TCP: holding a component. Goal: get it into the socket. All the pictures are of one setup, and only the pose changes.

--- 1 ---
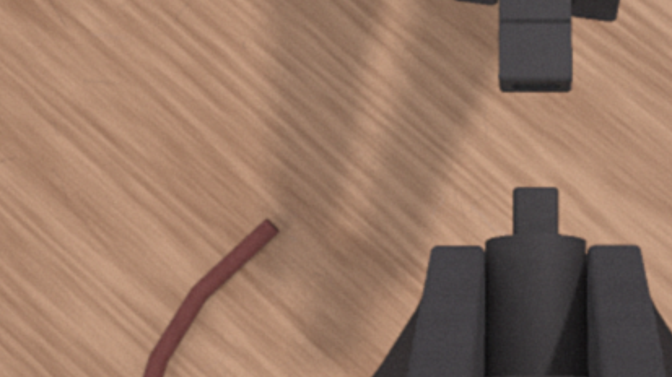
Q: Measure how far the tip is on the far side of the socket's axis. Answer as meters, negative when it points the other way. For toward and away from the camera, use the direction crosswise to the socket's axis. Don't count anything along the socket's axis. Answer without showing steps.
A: 0.0000

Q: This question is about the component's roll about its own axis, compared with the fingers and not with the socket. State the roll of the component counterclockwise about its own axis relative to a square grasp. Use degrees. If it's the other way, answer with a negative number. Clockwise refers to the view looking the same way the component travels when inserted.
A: 0.0

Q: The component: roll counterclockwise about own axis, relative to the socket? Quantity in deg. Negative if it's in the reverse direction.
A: 0.0

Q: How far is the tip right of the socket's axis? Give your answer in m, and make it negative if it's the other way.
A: 0.0000
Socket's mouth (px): (535, 86)
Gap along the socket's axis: 0.0164 m

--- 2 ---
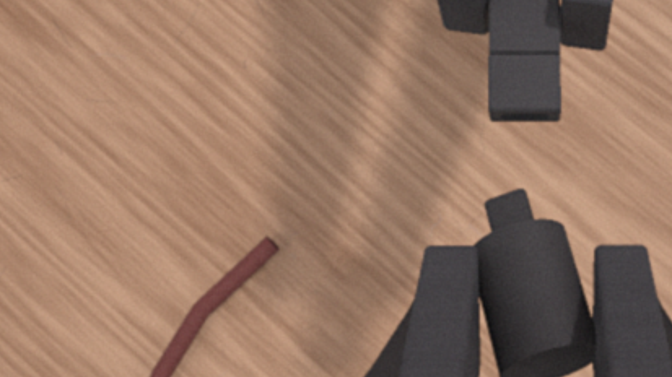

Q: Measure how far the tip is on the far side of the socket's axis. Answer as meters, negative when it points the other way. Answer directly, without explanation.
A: 0.0006

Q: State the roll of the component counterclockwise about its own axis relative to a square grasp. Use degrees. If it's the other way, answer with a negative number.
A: 14.5

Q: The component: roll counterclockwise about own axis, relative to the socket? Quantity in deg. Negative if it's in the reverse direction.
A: 12.0

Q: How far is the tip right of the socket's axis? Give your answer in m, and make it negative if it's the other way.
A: -0.0031
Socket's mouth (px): (524, 116)
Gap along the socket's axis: 0.0129 m

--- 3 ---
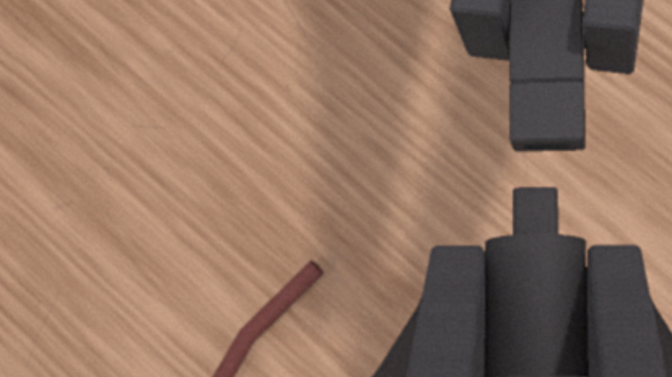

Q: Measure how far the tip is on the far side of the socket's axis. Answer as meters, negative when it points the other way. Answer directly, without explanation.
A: 0.0000

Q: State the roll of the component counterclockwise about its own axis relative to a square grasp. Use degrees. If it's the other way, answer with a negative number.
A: 2.7

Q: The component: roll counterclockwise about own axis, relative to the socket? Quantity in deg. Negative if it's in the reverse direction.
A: -2.0

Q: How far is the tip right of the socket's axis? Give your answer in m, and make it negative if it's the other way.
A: -0.0020
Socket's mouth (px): (548, 146)
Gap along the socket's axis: 0.0066 m

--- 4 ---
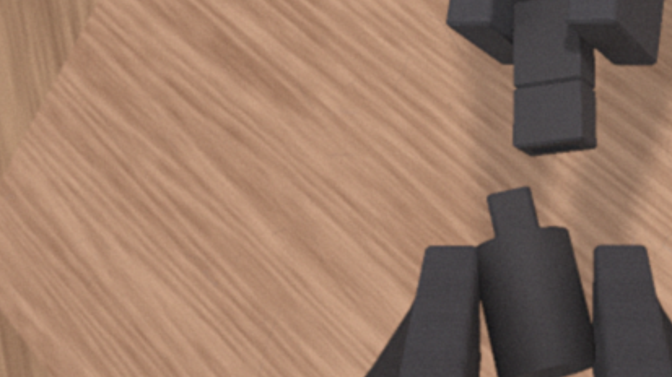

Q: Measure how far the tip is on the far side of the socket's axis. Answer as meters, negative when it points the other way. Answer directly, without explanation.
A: 0.0028

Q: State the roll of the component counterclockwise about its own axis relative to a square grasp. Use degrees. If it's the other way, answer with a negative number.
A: 0.5

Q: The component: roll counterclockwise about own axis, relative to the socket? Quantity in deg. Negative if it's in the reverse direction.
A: -24.1

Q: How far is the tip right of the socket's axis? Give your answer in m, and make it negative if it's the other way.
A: -0.0072
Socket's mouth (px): (555, 148)
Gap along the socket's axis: 0.0061 m

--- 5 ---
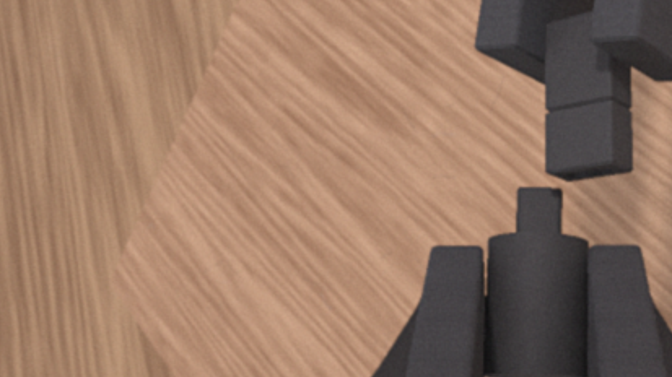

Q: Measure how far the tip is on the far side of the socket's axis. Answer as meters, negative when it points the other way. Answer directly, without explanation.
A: 0.0082

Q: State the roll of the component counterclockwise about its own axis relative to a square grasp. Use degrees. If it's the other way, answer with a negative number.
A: -0.1

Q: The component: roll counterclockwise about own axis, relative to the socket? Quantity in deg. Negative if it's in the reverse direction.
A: -33.6

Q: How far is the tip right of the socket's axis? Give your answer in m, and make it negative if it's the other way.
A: -0.0073
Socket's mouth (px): (589, 173)
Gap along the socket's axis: 0.0002 m

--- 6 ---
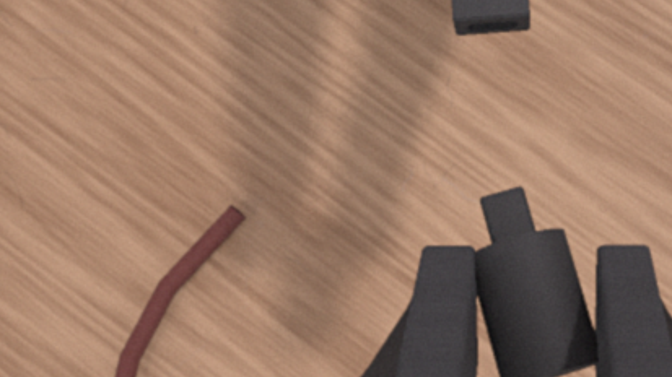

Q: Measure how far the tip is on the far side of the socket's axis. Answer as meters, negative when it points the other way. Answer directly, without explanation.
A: 0.0094

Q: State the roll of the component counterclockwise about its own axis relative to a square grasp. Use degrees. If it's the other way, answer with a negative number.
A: 0.0

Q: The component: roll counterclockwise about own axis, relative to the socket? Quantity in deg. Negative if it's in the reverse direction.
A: 0.0

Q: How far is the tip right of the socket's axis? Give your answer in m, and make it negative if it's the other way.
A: -0.0005
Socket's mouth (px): (492, 26)
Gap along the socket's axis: 0.0234 m

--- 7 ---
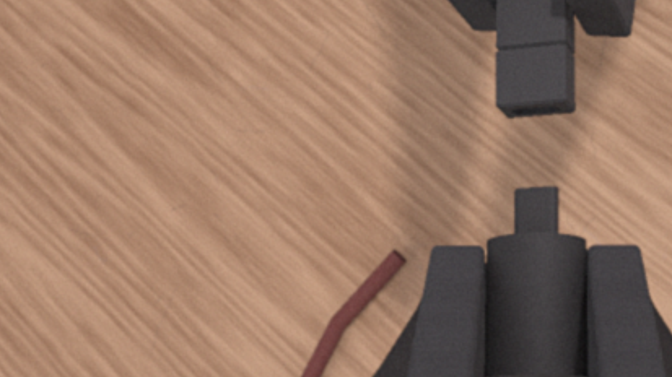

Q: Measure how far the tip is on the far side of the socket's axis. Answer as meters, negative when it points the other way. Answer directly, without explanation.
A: 0.0000

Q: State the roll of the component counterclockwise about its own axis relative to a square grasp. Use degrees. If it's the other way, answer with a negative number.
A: 15.2

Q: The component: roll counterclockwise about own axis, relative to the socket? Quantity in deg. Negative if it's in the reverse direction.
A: 0.0

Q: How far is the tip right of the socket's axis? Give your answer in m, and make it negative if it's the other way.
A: 0.0001
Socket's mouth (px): (535, 110)
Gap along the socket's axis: 0.0125 m

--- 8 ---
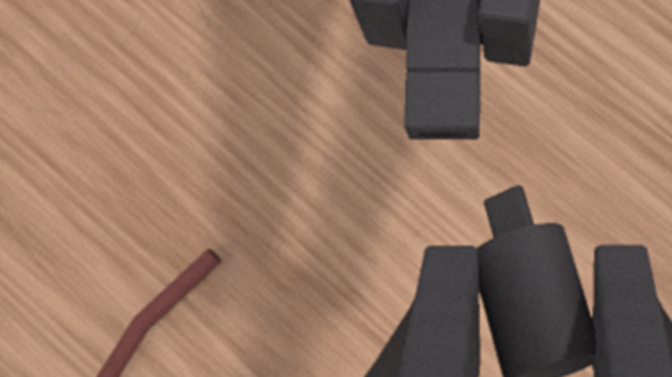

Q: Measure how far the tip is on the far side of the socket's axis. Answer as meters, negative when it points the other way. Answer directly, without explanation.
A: -0.0010

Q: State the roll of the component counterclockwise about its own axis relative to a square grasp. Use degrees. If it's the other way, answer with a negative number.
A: 27.3

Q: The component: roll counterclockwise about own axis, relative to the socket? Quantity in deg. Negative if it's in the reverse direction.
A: 26.3

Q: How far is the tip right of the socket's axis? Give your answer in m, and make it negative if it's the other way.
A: 0.0094
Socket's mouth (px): (442, 134)
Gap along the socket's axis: 0.0096 m
